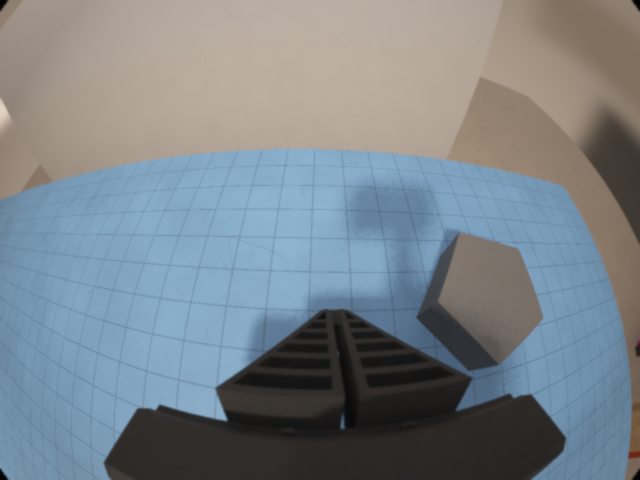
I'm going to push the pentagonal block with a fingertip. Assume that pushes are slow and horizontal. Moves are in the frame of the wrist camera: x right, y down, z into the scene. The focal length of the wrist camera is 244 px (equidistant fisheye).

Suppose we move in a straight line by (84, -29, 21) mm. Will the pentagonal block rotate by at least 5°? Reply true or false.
true

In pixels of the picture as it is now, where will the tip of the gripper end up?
(455, 262)

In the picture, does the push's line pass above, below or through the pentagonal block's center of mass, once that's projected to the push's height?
Above it
